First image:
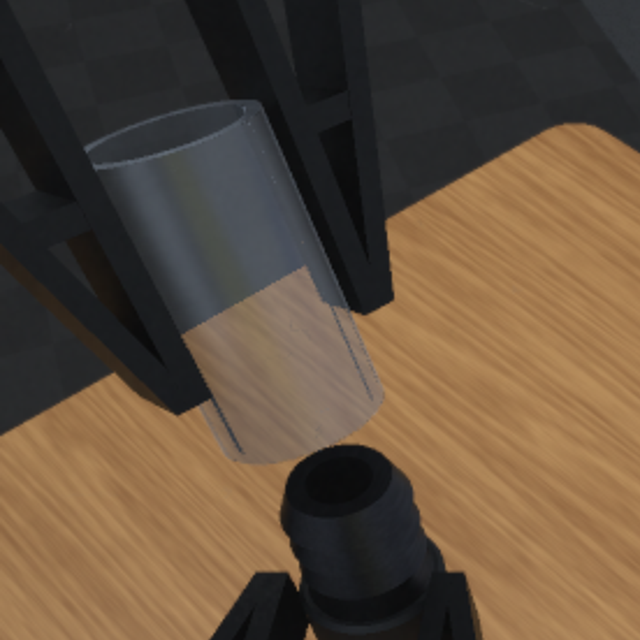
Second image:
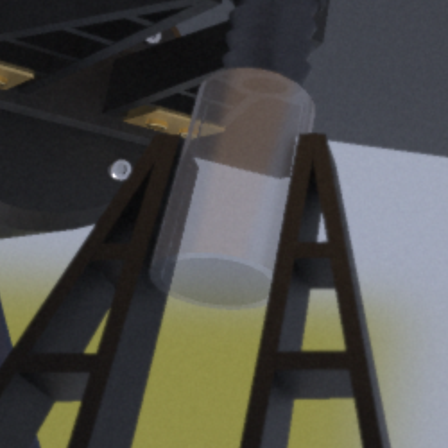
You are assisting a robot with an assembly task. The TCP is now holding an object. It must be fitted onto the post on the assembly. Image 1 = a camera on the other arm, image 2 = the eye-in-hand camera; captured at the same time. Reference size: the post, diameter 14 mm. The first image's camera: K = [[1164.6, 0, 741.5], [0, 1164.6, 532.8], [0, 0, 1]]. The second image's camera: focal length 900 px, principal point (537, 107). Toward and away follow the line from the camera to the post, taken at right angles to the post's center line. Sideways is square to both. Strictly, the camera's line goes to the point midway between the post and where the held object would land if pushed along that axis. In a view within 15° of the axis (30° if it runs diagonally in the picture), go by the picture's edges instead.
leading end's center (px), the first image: (304, 419)
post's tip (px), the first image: (339, 480)
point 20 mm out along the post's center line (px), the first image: (286, 326)
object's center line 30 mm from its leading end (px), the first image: (166, 133)
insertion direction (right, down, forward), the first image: [-0.01, 0.67, 0.74]
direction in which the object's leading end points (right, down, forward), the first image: [0.19, 0.79, 0.58]
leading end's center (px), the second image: (257, 102)
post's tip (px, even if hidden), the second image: (265, 85)
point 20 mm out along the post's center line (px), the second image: (251, 208)
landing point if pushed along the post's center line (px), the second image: (261, 73)
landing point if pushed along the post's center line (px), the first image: (316, 452)
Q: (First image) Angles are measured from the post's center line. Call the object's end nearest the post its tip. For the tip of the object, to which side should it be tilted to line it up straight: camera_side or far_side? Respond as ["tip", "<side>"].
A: ["tip", "far_side"]
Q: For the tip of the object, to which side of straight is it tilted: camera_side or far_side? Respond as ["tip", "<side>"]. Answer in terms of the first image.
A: ["tip", "camera_side"]
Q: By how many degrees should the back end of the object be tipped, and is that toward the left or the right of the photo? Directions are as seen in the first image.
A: 6°, toward the right.
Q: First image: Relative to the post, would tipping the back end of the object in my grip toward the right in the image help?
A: Yes
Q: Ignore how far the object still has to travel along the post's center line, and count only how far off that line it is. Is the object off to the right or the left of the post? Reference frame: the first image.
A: It's off to the left.
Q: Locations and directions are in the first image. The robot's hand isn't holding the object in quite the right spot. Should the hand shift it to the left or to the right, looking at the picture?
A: It should shift it to the right.
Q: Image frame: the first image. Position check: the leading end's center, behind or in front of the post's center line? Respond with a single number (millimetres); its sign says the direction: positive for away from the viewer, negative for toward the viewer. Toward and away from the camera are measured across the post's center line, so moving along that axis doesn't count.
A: 5.1
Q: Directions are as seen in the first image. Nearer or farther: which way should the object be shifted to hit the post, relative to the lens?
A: Nearer
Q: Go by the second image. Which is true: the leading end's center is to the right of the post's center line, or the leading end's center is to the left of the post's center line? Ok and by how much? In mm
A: left, 0.8 mm
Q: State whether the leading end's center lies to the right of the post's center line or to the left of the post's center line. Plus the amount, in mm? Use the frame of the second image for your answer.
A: left, 0.8 mm
